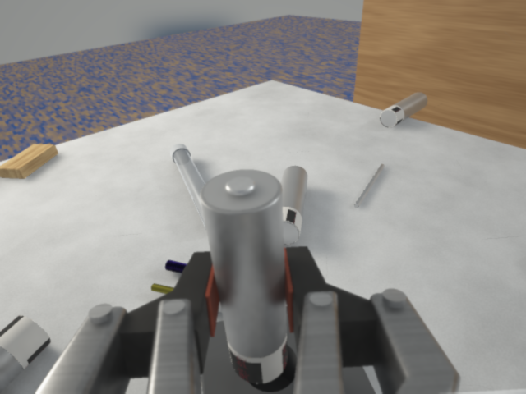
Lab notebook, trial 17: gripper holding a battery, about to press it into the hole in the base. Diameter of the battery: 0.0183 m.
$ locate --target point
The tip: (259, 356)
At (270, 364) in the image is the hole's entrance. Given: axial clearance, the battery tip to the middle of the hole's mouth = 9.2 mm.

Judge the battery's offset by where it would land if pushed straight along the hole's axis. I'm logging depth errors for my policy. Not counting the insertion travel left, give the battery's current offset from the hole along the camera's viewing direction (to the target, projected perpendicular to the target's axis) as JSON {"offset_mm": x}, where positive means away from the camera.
{"offset_mm": -2.4}
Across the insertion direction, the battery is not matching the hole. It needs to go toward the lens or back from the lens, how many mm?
Back from the lens, 2.4 mm.
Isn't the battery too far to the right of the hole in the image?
No
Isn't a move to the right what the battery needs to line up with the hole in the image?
Yes
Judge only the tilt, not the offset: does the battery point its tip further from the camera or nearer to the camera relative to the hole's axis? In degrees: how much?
0.0°
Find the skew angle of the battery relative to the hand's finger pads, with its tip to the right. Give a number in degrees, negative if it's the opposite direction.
0.9
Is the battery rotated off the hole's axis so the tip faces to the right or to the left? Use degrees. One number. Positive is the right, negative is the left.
0.9
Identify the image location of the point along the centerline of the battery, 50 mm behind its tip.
(246, 239)
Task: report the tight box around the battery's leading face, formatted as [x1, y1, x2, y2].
[231, 331, 287, 384]
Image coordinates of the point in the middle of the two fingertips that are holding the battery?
(251, 266)
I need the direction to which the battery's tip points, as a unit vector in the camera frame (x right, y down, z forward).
[0.06, 0.83, 0.56]
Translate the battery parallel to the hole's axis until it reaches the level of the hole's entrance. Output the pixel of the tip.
(260, 371)
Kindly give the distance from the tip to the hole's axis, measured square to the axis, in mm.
4.2 mm
